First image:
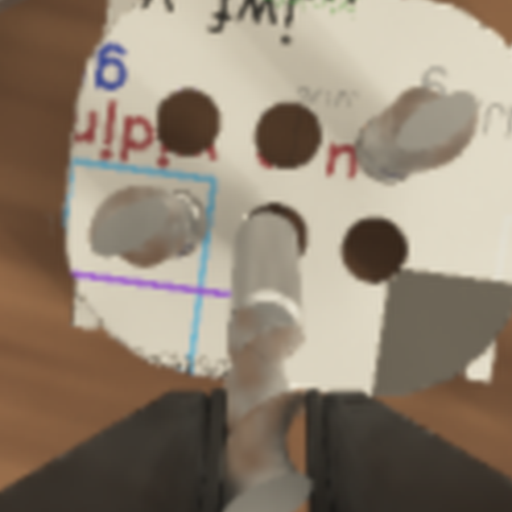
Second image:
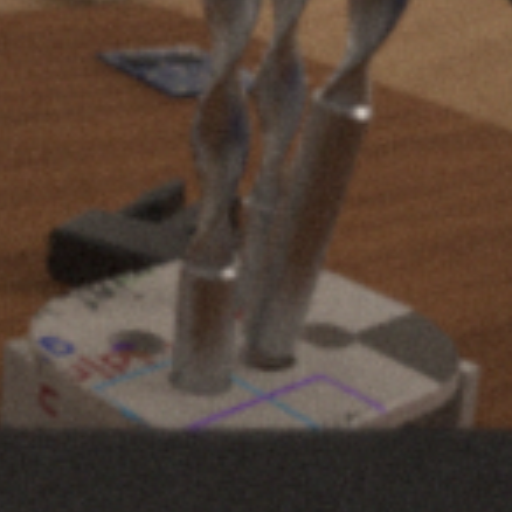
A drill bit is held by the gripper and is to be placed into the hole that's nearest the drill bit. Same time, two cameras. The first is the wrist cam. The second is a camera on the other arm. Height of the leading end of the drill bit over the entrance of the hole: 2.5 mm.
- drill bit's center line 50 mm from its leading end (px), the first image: (266, 385)
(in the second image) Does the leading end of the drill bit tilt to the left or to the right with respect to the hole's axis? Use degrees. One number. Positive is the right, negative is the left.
-10.9
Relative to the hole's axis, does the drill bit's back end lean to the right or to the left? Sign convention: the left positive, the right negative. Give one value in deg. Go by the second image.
-10.9
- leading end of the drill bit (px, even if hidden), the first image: (266, 242)
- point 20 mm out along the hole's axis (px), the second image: (279, 204)
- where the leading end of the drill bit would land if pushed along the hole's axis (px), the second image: (265, 360)
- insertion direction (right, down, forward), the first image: [0.01, -0.12, 0.99]
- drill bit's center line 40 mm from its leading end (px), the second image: (359, 51)
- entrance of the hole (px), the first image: (274, 236)
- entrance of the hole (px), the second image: (265, 356)
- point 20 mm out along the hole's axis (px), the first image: (274, 239)
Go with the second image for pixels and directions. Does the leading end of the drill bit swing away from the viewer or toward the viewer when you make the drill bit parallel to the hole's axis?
toward
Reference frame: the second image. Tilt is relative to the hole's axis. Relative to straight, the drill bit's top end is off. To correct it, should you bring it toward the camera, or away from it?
away
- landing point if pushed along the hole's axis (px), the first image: (266, 242)
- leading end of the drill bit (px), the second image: (266, 342)
